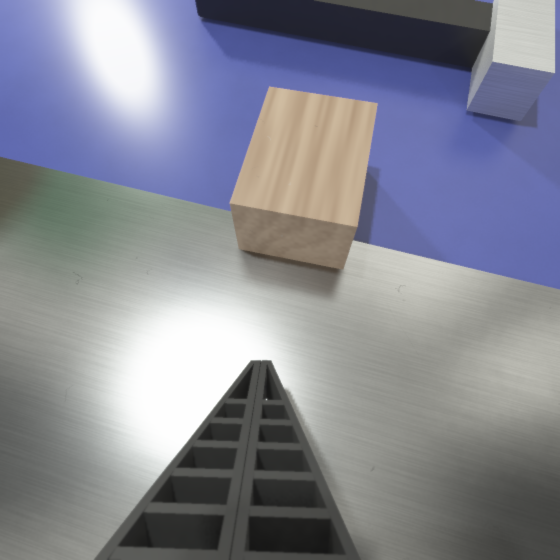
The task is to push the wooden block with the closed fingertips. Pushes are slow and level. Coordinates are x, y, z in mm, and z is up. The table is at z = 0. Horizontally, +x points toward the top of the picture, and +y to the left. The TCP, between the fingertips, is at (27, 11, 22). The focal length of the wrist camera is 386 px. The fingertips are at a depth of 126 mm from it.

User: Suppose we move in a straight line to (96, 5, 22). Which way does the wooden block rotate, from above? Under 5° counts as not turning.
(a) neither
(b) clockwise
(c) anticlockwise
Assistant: b

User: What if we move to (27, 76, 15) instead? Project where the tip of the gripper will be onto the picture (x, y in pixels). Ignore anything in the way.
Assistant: (75, 380)

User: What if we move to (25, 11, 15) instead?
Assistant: (261, 386)

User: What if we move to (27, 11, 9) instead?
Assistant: (262, 383)

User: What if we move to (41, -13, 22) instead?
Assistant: (334, 336)

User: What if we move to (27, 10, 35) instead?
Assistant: (263, 367)
